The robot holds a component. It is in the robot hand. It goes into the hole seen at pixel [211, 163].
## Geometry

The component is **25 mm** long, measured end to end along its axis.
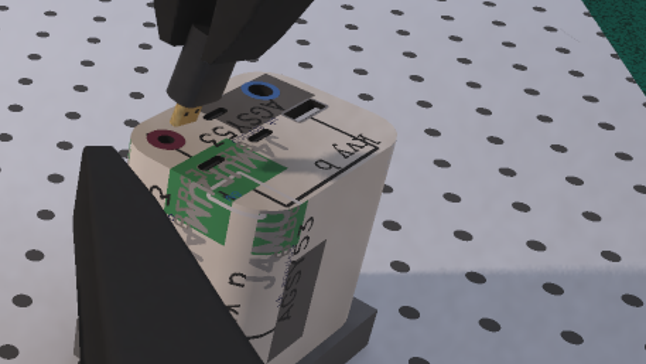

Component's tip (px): (182, 121)
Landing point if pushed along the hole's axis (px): (176, 163)
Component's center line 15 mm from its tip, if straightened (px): (191, 62)
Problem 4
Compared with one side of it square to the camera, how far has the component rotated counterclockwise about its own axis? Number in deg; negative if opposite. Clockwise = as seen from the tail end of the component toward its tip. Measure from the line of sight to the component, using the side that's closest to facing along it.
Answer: -32
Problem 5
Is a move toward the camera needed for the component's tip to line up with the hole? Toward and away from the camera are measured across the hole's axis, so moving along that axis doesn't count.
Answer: No
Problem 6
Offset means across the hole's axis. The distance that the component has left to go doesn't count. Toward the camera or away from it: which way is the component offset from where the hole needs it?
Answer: Toward
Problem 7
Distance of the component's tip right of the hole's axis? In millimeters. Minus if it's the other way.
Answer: -7.8
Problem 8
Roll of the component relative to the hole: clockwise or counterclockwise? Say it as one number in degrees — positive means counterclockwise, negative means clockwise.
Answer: -4
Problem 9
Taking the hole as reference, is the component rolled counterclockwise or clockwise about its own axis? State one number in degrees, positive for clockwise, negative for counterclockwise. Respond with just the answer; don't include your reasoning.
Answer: 4
